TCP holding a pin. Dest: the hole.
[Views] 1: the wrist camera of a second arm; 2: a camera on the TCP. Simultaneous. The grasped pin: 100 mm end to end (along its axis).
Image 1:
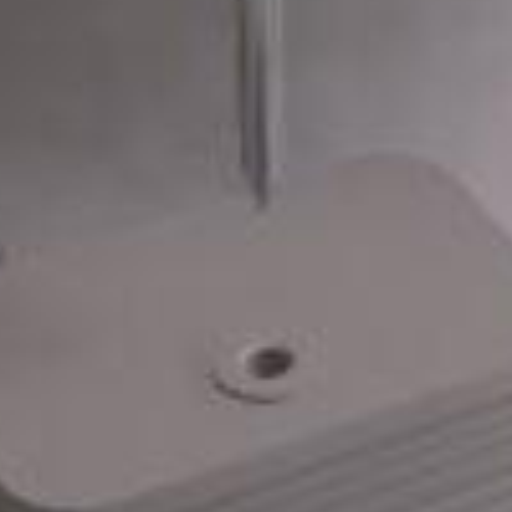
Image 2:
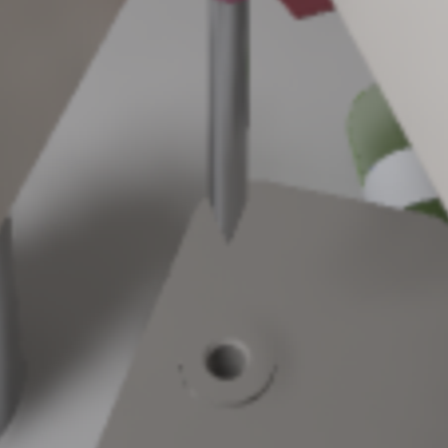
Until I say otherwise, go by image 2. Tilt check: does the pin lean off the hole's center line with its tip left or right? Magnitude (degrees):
0°
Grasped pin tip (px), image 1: x=263, y=213
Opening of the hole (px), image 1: x=266, y=359
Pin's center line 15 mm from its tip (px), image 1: x=260, y=100
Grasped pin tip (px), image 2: x=228, y=242
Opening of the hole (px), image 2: x=227, y=358
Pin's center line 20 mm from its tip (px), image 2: x=228, y=114
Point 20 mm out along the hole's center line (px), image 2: x=227, y=245
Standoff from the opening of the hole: 20.4 mm
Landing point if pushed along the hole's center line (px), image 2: x=227, y=358
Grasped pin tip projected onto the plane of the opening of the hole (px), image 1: x=266, y=359

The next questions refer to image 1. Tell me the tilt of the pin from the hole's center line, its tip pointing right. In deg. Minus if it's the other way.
0
